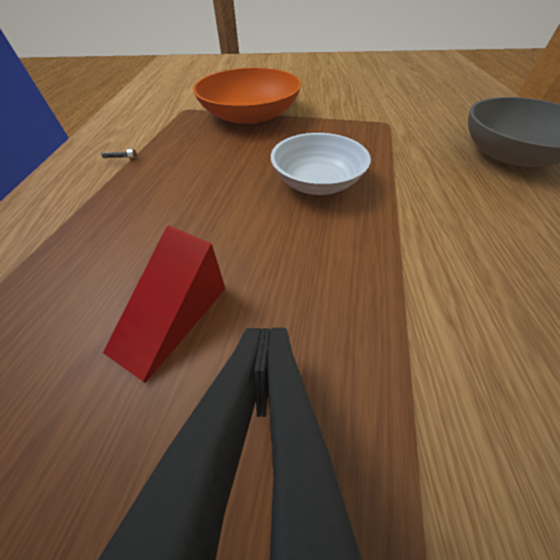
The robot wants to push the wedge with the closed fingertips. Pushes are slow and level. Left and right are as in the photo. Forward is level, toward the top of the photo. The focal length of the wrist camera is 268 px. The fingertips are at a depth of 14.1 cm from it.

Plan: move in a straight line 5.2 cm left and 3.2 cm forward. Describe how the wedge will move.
It slides along with almost no turn.

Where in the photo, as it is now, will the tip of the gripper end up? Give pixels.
[182, 297]

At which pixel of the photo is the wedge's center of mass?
[174, 293]

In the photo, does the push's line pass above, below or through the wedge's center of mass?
Through it
